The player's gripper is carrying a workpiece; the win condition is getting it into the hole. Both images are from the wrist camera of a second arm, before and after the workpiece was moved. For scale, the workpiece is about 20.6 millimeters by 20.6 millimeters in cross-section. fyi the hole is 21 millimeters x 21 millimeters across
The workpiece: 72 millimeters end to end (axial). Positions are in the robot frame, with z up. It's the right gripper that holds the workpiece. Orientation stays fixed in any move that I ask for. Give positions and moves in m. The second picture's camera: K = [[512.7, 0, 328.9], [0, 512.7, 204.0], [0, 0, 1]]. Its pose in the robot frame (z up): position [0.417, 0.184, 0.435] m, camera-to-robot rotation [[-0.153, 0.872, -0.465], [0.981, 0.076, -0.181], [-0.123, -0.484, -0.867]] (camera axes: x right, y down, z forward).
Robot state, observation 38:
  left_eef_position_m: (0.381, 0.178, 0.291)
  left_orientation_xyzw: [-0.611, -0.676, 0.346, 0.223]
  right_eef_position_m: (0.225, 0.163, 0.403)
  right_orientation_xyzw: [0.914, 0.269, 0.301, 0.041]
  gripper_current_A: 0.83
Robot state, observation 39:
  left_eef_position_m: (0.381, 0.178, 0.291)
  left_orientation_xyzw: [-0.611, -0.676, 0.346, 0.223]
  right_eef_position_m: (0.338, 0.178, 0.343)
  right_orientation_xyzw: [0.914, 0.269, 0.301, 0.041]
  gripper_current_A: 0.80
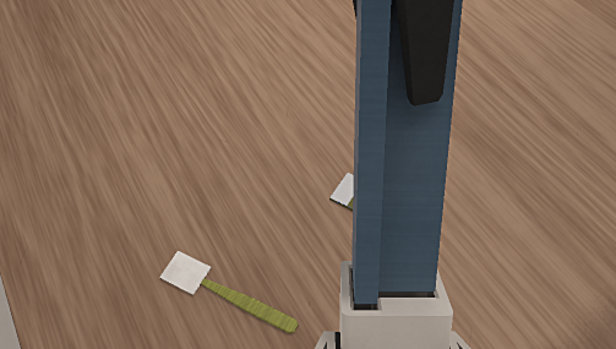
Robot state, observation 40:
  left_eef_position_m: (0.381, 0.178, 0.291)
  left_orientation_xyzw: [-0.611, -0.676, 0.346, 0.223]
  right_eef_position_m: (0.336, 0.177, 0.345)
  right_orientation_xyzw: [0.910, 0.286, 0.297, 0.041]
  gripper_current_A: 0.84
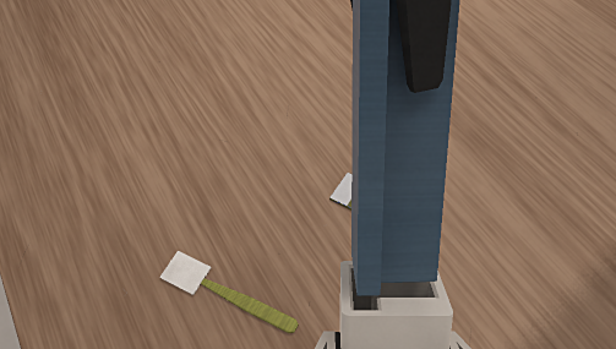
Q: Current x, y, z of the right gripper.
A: (0.336, 0.177, 0.345)

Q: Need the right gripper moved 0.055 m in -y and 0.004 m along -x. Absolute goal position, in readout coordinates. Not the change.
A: (0.332, 0.122, 0.345)

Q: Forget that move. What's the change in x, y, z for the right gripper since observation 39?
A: (-0.002, -0.001, 0.002)
